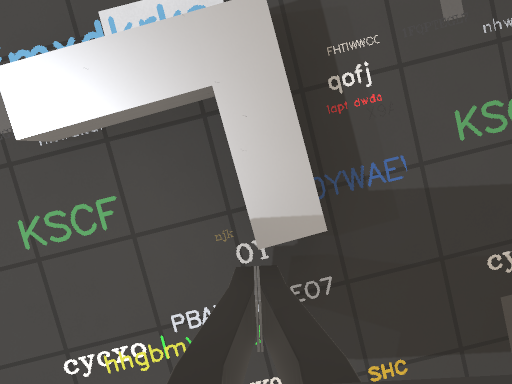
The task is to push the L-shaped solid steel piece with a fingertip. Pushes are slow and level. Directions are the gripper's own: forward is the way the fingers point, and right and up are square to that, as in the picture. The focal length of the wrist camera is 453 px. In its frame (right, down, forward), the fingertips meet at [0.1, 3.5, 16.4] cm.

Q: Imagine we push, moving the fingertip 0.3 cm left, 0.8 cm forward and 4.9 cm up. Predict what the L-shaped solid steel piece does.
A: It slides, and turns counterclockwise by about 15° (seen from above).

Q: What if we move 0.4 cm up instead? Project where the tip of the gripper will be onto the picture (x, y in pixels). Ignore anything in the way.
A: [257, 279]
